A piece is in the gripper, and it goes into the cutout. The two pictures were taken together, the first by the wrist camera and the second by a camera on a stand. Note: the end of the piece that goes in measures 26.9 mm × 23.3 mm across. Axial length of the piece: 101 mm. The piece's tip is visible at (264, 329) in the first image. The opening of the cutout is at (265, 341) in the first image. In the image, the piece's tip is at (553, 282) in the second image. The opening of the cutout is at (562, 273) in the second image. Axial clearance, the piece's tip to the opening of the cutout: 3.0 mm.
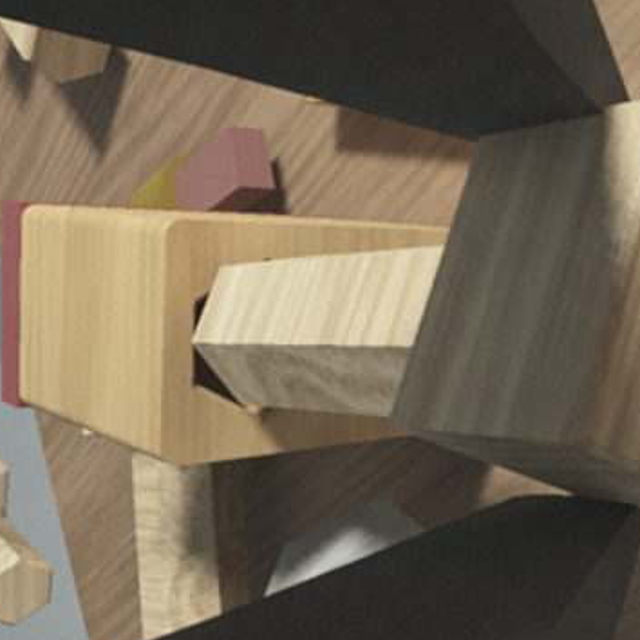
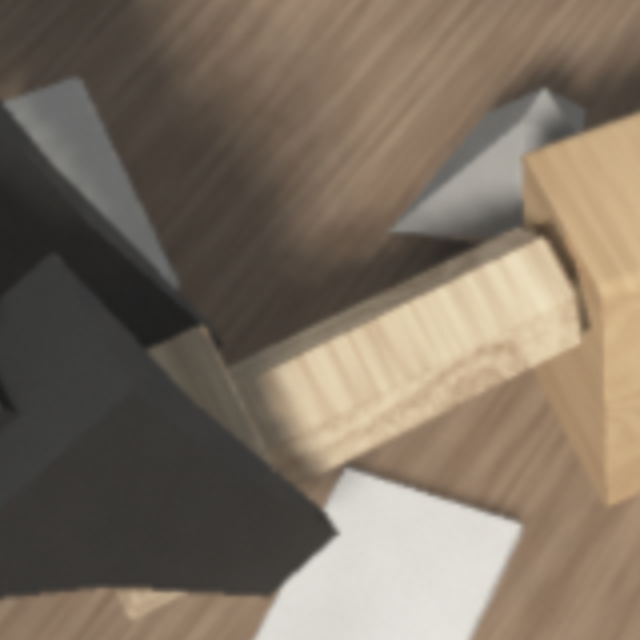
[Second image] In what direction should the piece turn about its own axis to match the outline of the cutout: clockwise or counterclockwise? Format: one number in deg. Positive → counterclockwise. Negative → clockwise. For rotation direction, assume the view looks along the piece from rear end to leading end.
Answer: 23.0
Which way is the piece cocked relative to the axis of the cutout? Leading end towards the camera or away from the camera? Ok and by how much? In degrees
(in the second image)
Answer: away, 3.8°
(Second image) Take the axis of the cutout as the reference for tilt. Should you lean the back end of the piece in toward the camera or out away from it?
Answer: away
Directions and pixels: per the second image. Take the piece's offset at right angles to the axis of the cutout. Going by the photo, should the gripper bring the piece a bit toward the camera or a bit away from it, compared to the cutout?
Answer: A bit away from the camera, 2.9 mm.
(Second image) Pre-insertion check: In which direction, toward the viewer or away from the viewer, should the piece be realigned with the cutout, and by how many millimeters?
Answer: Away from the viewer, 2.9 mm
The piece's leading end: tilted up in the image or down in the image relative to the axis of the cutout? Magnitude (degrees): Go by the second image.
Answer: up, 5.4°
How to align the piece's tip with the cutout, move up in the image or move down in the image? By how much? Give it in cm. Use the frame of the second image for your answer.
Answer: up, 0.10 cm
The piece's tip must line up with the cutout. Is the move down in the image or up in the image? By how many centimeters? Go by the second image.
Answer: up, 0.10 cm
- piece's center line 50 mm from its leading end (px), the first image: (445, 329)
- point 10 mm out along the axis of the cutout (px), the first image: (295, 348)
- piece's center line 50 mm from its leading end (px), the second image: (333, 391)
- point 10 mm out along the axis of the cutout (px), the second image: (517, 290)
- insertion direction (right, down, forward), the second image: [0.90, -0.28, 0.34]
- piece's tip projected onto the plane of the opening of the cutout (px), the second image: (566, 277)
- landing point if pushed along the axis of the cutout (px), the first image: (256, 327)
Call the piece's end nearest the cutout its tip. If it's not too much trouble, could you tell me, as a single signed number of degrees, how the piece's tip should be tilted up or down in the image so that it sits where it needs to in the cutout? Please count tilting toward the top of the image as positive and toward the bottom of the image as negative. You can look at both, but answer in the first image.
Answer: +6.4°
